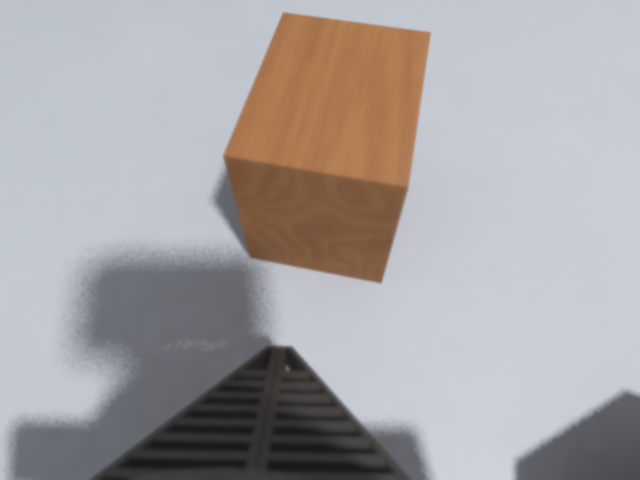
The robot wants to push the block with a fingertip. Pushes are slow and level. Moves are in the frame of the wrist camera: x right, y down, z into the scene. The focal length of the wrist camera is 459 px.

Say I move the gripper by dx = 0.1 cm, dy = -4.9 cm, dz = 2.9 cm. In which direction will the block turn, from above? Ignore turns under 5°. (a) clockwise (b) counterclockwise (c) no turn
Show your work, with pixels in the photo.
The push goes from (279, 355) to (291, 173).
In the photo, it goes mostly up.
The center of mass is at (334, 153). Projected to the push's height, it's at (334, 148).
The push's line passes left of the center of mass.
Pushing up, left of the center of mass, turns it clockwise.
Answer: a

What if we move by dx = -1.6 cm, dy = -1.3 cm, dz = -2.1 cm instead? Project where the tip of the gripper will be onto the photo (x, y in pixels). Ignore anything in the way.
(192, 314)

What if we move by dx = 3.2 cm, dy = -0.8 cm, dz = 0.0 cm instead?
(411, 323)

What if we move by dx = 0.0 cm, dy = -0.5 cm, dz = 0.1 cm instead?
(280, 333)

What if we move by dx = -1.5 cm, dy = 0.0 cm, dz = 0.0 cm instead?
(221, 355)

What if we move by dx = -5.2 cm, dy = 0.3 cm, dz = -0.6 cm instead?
(53, 372)

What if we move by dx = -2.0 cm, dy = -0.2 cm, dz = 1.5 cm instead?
(211, 333)
